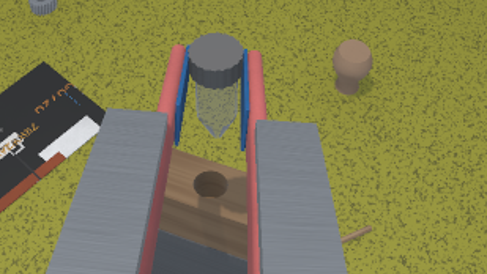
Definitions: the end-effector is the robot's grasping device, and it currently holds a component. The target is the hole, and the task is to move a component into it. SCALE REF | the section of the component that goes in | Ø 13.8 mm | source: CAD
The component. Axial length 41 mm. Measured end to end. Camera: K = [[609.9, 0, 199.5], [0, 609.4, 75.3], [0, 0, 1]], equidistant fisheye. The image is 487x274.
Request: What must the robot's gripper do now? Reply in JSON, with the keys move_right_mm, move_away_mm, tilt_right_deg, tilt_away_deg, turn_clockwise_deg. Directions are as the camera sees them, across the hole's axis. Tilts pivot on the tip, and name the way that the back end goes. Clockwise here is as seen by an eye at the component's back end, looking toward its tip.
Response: {"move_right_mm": -1.4, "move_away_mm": 7.5, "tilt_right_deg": 3, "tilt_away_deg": 4, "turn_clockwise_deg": 0}

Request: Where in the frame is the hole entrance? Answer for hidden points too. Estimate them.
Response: [210, 184]

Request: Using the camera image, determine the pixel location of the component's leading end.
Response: [217, 134]

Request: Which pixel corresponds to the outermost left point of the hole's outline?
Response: [193, 183]

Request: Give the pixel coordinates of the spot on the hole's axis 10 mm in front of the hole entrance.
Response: [211, 169]

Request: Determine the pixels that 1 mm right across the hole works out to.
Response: 2.4

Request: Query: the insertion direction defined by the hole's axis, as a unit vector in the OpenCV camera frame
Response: [-0.02, 0.74, 0.67]

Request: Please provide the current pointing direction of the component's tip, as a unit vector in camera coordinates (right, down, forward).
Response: [0.03, 0.69, 0.72]

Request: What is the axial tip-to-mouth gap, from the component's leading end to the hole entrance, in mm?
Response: 38.8

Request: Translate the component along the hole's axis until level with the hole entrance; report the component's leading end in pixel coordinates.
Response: [213, 199]

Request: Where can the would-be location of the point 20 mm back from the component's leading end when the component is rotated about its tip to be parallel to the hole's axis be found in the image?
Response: [219, 93]
